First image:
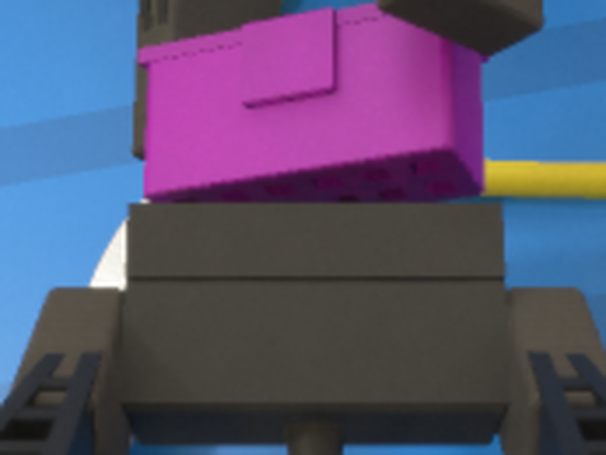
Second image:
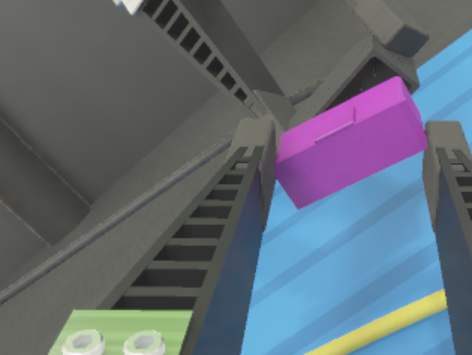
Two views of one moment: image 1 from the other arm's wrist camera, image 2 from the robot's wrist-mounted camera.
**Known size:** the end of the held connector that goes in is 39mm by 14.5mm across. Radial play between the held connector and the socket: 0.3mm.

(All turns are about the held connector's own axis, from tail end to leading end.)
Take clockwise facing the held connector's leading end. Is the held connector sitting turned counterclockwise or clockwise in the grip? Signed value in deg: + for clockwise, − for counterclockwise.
29
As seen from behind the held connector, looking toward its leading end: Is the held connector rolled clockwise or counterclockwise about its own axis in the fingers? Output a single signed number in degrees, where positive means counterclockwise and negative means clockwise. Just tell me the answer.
29
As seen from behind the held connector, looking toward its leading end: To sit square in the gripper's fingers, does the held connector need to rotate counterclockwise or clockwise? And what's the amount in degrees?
Clockwise, 29°
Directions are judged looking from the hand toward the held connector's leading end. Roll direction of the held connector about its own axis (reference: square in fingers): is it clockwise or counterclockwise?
Counterclockwise
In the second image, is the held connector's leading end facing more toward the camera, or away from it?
Away
